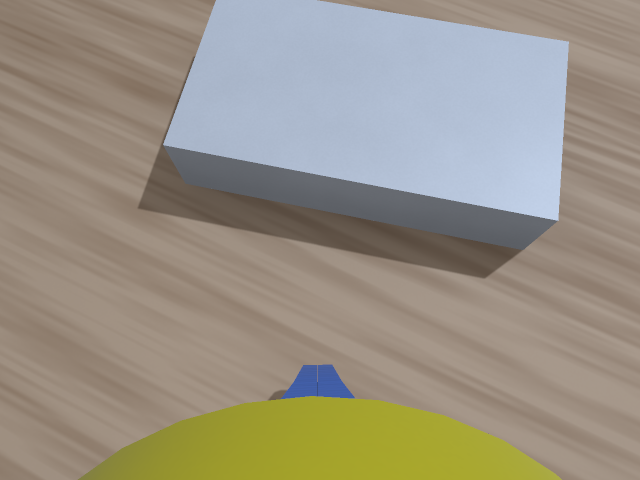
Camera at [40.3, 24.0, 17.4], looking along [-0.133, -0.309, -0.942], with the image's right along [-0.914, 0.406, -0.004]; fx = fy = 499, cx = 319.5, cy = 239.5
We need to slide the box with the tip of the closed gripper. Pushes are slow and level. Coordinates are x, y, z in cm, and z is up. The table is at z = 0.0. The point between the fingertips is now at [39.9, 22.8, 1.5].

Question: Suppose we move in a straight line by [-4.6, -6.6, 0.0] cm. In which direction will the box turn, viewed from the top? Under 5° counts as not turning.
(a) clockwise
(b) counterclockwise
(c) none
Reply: c
